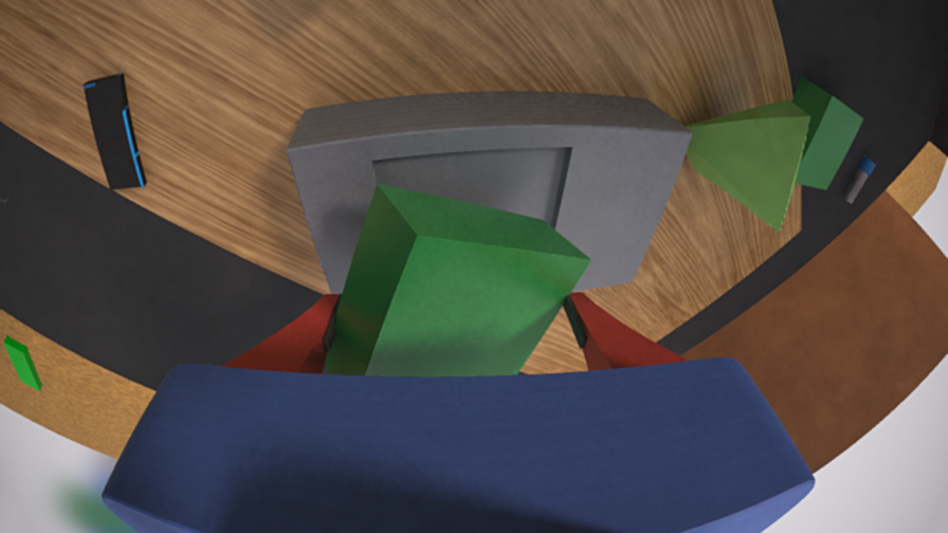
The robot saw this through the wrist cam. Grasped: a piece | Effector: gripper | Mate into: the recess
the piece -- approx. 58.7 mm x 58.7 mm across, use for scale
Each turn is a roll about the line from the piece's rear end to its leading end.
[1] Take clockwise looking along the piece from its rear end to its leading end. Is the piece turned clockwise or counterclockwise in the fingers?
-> clockwise
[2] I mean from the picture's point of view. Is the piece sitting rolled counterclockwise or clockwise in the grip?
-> clockwise
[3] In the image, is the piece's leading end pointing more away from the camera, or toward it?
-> away
